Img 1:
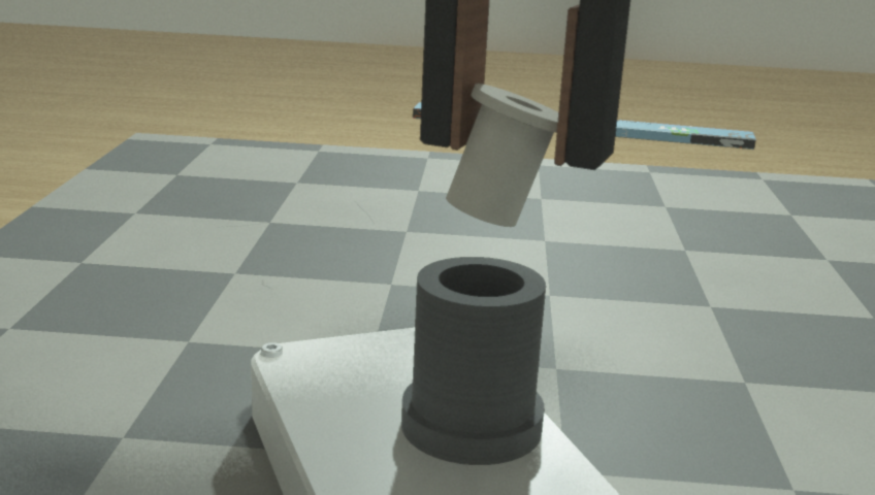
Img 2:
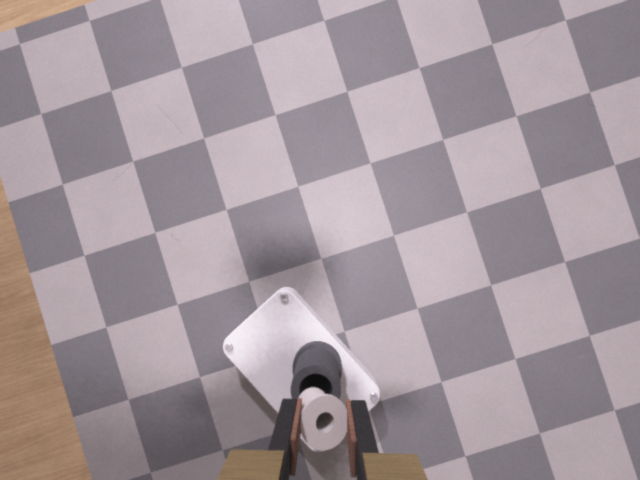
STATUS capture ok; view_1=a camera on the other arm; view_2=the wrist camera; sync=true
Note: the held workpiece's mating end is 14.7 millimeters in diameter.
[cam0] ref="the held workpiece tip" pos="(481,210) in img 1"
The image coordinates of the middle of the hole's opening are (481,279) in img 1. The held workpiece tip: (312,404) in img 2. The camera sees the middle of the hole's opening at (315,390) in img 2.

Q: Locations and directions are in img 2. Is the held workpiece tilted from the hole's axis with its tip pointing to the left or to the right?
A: left
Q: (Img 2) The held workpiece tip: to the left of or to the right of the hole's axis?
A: left
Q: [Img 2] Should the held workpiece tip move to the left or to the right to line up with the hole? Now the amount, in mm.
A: right, 1.1 mm
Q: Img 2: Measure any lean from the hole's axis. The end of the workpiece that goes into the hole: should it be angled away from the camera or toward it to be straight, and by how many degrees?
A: Toward the camera, 11°
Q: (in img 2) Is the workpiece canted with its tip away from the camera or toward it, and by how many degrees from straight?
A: Tip away from the camera, 11°
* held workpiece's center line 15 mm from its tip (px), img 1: (509,139)
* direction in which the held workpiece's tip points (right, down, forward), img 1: [-0.35, 0.89, 0.28]
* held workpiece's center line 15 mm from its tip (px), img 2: (320,415)
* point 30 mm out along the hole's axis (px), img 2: (313,424)
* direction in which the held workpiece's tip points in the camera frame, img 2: [-0.25, 0.18, 0.95]
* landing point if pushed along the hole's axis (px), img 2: (313,390)
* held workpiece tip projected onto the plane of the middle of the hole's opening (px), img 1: (476,278)
